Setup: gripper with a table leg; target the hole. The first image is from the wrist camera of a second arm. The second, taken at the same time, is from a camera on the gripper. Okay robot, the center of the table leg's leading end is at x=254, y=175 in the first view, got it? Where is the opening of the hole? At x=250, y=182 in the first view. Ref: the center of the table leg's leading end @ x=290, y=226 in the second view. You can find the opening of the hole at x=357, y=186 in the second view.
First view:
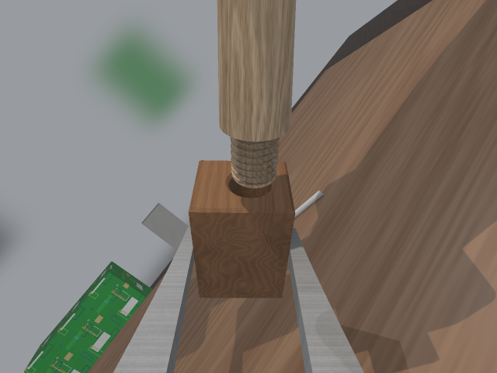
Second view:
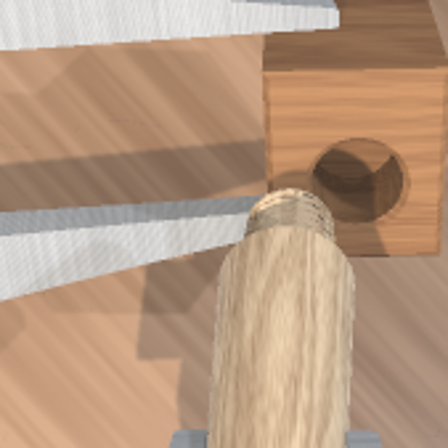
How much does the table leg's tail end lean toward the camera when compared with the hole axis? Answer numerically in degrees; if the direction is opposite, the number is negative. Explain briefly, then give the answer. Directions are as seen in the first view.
Tip at x=254, y=175
50 mm back along its center line: x=256, y=15
If it were straight, that would be at x=261, y=14
The difference has a component of 1.0 px toward the camera
At about 0.77 px/mm, that's 1.0 / 0.77 = 1.3 mm
Its tail end leans asin(1.3 / 50) = 1° that way, so its tip points away from the camera
Answer: 1
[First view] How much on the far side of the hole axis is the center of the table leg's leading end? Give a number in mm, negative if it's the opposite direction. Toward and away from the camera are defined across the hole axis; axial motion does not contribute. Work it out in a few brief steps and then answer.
The first view: tip at x=254, y=175, hole at x=250, y=182
The second view: tip at x=290, y=226, hole at x=357, y=186
Let g be the gap along the axis, d the offset away from the first view's camera, and s the offset to the right in the first view
s ≈ 1.4 mm
In the first view it looks 2.5 mm out along the axis: 0.79 g + 0.61 d = 2.5
In the second view it looks -12.7 mm across the axis (right is positive): 0.99 d - 0.13 s = -12.7
Solving: g = 12.9 mm, d = -12.6 mm
Answer: -12.6
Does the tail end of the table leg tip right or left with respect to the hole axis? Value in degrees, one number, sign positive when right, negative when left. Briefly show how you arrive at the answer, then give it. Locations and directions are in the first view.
Tip at x=254, y=175
50 mm back along its center line: x=256, y=15
If it were straight, that would be at x=261, y=14
The difference has a component of 4.9 px left
At about 4.0 px/mm, that's 4.9 / 4.0 = 1.2 mm
Its tail end leans asin(1.2 / 50) = 1° that way, so its tip points right
Answer: -1
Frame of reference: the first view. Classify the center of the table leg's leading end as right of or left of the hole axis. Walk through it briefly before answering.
Tip at x=254, y=175, hole at x=250, y=182
Gap along the axis ≈ 12.8 mm
Pushed straight in, it lands at x=253, y=202
Its miss has a component of 3.6 px right
Scale that way ≈ 2.56 px/mm
Offset = 3.6 / 2.56 = 1.4 mm
Answer: right
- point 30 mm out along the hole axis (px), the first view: x=252, y=113
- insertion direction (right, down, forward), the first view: [-0.03, 0.78, 0.62]
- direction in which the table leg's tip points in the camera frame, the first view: [0.00, 0.77, 0.64]
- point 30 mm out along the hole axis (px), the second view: x=366, y=271
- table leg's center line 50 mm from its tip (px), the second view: x=279, y=398
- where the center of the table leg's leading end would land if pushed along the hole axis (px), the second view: x=290, y=192
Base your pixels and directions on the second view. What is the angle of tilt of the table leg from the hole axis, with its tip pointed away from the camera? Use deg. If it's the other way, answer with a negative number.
1
